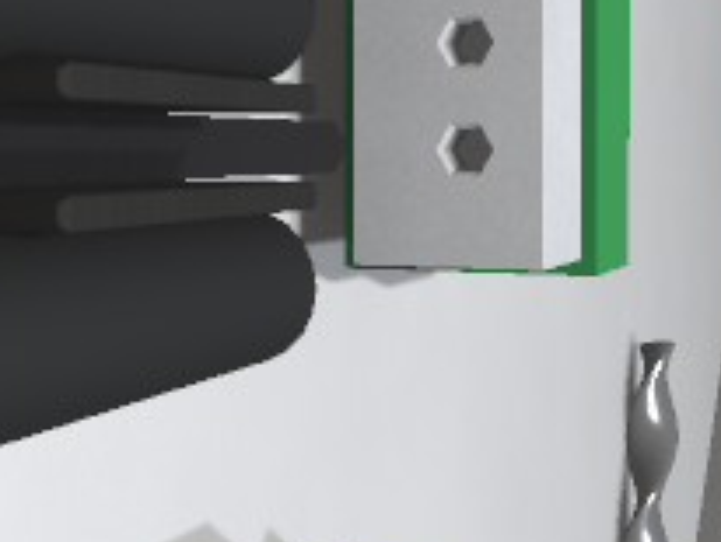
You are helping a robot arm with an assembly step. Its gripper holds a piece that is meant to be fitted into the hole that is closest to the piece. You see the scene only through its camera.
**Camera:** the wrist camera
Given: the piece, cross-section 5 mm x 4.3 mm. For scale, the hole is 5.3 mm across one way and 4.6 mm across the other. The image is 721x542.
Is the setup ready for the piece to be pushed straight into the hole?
Yes. It's lined up and straight, so push it straight in.
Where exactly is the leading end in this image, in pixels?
(322, 147)
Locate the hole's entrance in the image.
(464, 149)
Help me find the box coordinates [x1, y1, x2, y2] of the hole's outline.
[443, 128, 486, 170]
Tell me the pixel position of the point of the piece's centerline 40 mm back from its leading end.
(63, 147)
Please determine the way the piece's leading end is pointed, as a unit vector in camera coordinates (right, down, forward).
[0.37, 0.00, 0.93]
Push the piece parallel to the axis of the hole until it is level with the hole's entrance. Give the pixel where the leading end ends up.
(464, 148)
